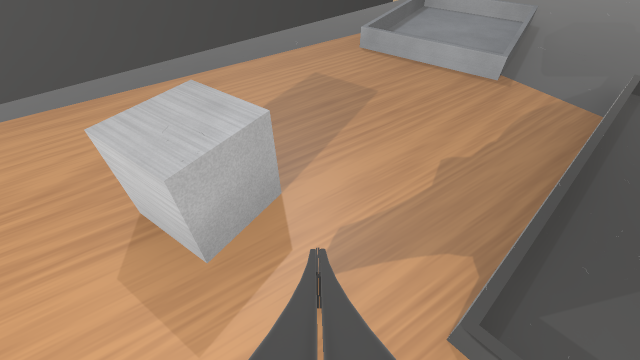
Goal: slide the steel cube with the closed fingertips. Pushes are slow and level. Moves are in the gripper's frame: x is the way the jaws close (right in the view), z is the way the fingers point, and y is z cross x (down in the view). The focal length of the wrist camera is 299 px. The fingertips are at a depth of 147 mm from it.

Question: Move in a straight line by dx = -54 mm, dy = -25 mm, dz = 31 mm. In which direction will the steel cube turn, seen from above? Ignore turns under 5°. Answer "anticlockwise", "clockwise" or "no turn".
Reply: no turn
